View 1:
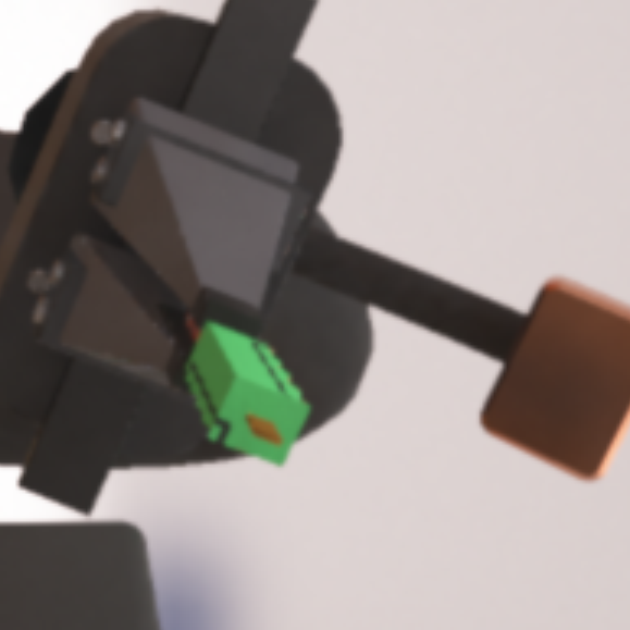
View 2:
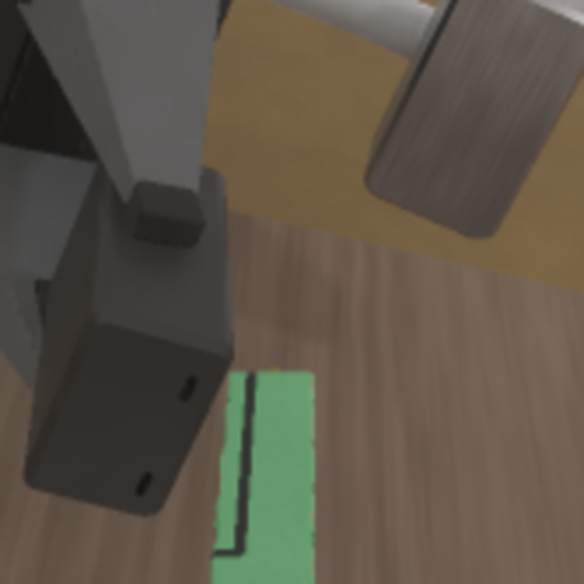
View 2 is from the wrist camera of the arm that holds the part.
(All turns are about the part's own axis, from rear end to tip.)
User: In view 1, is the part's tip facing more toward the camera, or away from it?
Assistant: toward
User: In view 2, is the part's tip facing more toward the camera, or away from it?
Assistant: away
